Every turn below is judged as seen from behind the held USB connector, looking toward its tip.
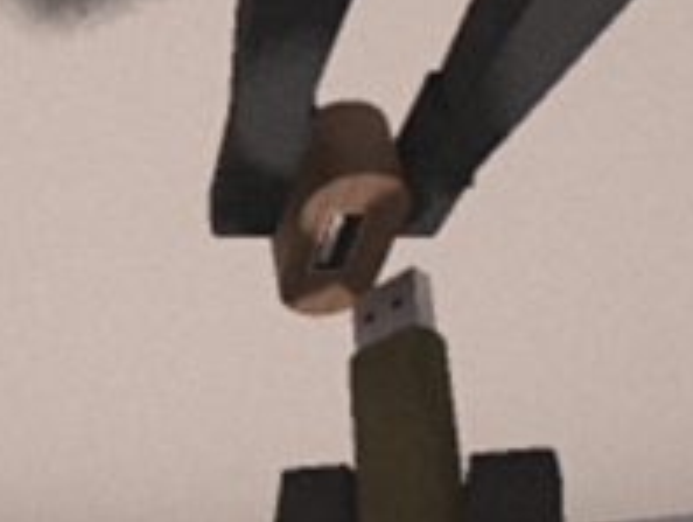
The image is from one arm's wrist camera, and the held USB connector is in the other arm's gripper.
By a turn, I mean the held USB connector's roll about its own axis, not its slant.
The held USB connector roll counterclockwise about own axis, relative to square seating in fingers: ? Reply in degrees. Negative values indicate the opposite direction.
22.6
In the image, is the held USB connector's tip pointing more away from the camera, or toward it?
away
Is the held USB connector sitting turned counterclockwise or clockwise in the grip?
counterclockwise
